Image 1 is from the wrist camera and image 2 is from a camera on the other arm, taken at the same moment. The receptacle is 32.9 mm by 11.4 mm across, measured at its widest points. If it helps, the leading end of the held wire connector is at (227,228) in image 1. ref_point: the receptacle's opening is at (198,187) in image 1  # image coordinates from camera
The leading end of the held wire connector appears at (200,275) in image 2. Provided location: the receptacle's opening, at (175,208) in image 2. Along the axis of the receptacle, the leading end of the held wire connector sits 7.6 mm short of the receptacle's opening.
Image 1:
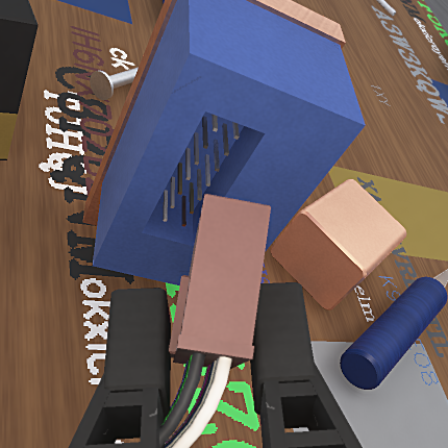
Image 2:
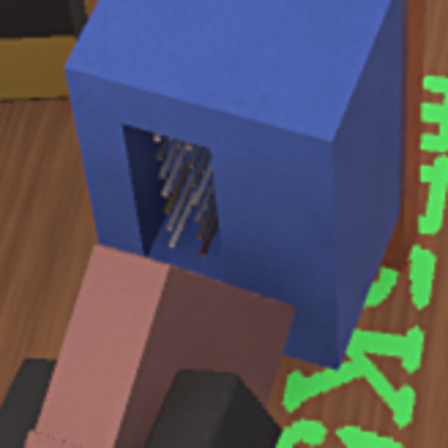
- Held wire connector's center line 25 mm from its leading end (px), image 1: (206,360)
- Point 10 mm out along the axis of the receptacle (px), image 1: (199,225)
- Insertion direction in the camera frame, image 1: [-0.08, -0.79, 0.61]
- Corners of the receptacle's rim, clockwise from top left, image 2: (121,123), (210,148), (225,286), (144,262)
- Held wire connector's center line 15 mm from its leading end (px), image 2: (163,393)
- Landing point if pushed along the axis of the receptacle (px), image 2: (221,226)
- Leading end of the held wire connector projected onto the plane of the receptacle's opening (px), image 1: (225,199)

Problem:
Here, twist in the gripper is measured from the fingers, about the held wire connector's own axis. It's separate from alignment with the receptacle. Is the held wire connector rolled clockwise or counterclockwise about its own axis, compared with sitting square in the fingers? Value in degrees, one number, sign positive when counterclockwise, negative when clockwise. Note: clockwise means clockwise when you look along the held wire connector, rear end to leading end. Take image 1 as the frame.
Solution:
-5

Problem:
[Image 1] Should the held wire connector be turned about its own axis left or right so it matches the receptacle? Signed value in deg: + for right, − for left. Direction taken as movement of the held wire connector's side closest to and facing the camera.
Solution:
18

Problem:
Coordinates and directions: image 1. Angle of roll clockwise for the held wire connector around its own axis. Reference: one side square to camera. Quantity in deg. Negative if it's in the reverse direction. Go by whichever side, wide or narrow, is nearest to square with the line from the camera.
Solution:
4

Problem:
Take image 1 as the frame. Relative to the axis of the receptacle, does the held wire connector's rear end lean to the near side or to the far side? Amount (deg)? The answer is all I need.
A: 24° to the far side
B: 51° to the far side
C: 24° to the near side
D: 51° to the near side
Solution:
A

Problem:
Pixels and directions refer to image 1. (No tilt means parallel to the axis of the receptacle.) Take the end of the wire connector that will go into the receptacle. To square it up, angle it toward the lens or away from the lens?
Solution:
Away from the lens

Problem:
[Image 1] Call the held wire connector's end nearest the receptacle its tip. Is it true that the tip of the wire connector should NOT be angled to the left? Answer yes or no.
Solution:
no

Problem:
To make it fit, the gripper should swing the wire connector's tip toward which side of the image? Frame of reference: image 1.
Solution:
Left

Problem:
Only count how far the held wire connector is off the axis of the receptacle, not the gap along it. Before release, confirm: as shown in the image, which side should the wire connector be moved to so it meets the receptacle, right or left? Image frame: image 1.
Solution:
Left

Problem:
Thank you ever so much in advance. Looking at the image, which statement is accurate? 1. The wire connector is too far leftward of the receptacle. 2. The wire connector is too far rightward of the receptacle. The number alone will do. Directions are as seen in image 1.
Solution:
2

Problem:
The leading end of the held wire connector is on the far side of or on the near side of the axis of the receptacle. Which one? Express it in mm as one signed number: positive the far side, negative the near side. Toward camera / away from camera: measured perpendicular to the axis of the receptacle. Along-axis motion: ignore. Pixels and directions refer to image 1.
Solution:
4

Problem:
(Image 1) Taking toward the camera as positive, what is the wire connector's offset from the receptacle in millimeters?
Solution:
-4 mm

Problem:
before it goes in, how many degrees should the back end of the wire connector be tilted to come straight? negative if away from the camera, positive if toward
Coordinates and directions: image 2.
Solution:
+26°

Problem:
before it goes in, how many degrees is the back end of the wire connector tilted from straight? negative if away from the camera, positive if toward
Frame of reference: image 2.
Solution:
-26°

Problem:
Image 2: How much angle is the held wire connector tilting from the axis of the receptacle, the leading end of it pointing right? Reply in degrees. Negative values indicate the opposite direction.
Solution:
-7

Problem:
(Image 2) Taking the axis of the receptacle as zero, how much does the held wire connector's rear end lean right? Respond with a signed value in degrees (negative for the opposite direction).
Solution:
7
